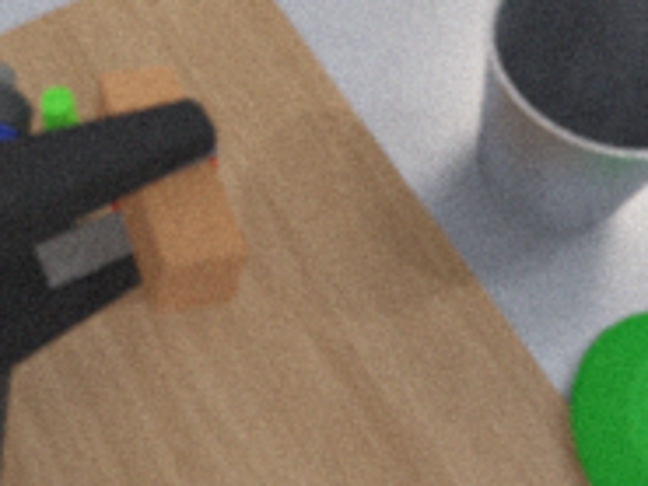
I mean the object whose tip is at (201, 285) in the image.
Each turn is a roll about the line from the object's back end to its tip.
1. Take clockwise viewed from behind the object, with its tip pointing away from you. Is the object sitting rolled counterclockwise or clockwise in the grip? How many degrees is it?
counterclockwise, 11.3°
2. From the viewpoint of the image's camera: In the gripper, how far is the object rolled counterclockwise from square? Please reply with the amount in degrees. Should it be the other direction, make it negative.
-11.3
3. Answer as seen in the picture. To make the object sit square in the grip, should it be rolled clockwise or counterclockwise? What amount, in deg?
counterclockwise, 11.3°
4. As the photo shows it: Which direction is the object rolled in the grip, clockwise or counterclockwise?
clockwise
